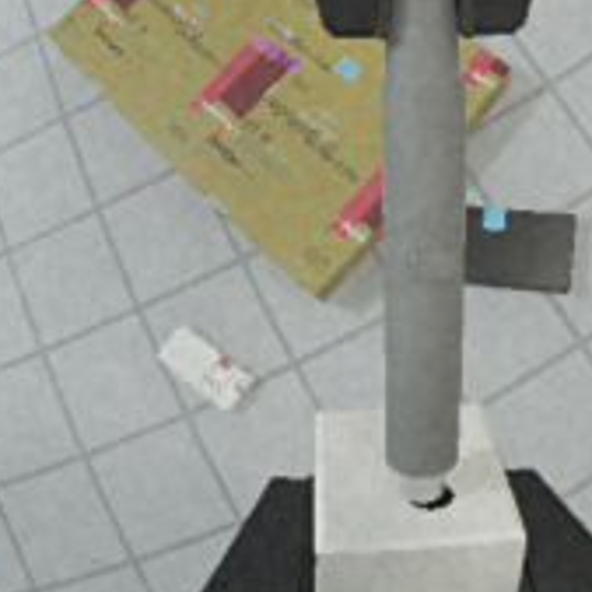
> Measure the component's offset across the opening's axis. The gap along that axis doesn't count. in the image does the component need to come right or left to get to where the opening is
right
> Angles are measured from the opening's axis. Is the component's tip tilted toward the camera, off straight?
Yes.
